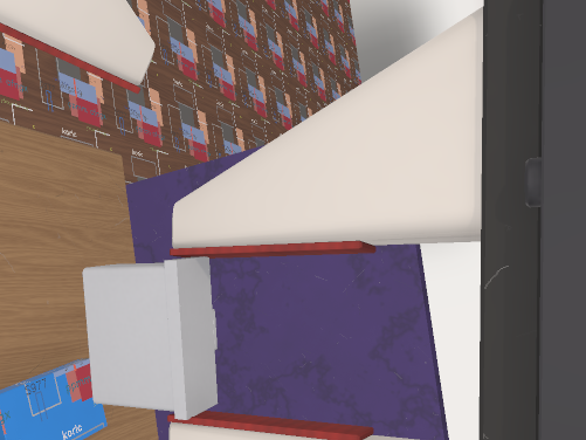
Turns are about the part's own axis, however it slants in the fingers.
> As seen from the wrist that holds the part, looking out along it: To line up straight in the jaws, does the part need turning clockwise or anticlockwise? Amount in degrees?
8° clockwise
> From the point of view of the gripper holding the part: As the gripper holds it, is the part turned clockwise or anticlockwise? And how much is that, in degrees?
8° anticlockwise
